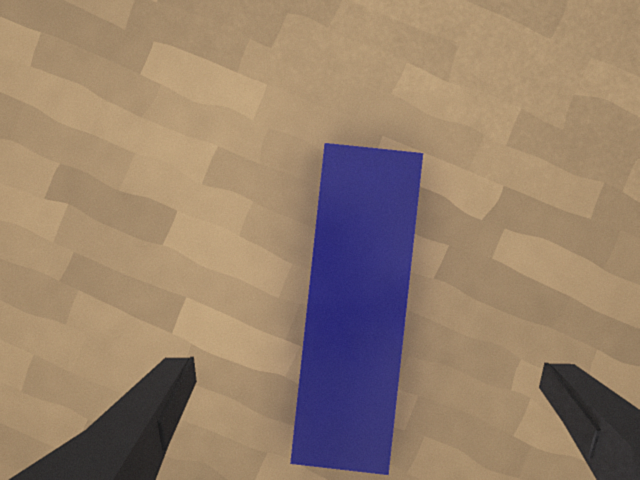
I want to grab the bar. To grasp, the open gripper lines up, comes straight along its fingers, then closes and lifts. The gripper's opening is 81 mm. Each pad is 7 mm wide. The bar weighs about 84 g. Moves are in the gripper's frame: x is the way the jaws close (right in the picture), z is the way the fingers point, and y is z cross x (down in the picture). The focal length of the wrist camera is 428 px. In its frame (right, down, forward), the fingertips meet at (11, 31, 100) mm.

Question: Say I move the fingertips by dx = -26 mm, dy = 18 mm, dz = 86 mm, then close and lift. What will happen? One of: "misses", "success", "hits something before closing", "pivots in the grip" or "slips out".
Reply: hits something before closing

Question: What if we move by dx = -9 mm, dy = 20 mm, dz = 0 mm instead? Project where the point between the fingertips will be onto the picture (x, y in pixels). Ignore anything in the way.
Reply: (327, 438)

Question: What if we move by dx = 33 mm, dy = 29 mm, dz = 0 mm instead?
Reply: (489, 468)

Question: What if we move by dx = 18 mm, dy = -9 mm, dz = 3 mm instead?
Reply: (445, 333)

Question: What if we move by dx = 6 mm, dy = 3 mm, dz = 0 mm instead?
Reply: (393, 381)
